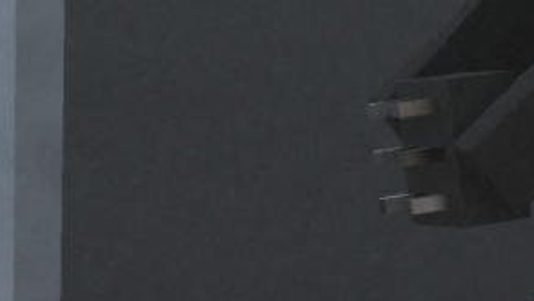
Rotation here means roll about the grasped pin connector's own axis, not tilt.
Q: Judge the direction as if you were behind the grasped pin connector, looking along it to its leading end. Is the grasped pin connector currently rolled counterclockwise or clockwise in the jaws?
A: clockwise
